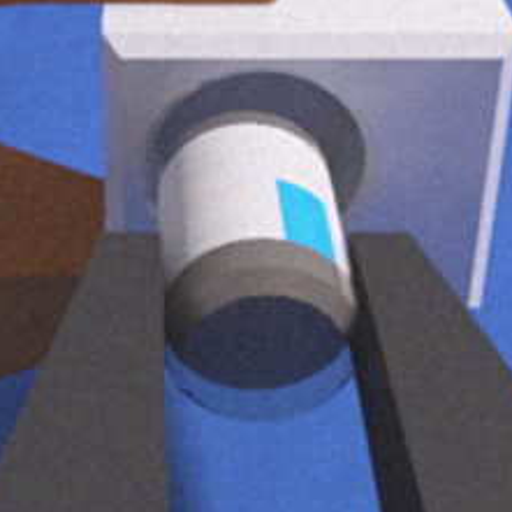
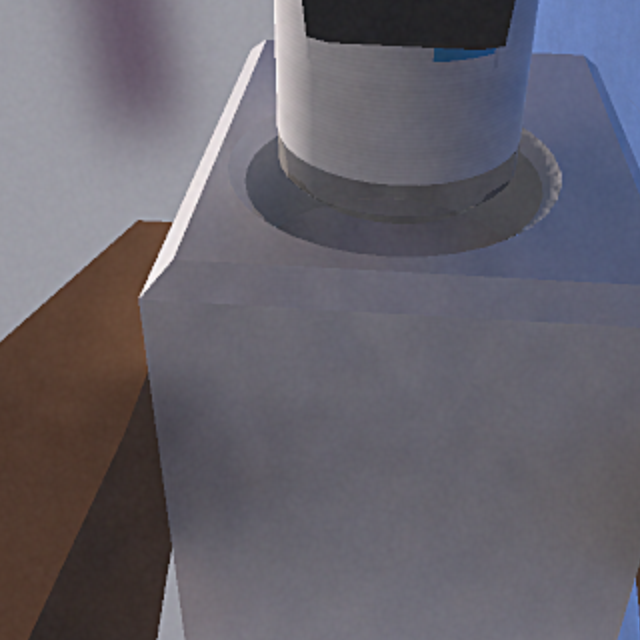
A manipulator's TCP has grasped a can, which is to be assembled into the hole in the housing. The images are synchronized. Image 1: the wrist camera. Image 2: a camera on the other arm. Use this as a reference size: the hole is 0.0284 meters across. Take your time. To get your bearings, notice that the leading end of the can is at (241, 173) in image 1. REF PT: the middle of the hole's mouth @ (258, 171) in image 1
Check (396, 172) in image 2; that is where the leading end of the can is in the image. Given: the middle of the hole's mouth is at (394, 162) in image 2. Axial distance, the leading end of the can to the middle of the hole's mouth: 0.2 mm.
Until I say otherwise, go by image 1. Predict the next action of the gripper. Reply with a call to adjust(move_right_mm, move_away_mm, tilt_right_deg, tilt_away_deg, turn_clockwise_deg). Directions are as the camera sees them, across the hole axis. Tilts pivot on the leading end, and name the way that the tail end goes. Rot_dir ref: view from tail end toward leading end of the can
adjust(2.2, 0.1, 0, 0, 0)
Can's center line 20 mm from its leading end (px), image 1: (254, 276)
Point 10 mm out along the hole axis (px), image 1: (265, 219)
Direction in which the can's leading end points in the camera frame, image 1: [0.00, -0.43, 0.90]
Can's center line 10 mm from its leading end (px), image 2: (401, 72)
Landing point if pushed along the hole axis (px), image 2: (396, 173)
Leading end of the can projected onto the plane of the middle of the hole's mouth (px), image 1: (241, 173)
